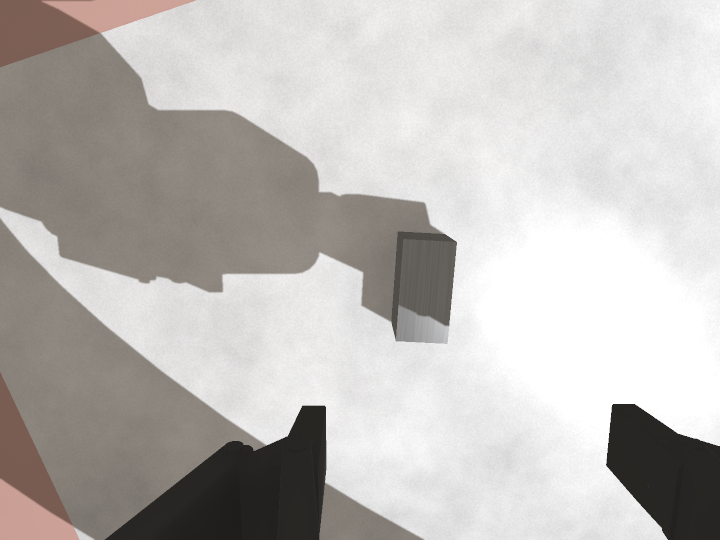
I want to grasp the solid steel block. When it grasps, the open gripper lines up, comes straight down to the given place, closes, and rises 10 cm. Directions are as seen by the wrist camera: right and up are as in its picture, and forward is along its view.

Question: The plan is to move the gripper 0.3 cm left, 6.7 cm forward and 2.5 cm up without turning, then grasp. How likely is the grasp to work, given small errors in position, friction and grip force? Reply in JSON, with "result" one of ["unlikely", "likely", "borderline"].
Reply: {"result": "unlikely"}
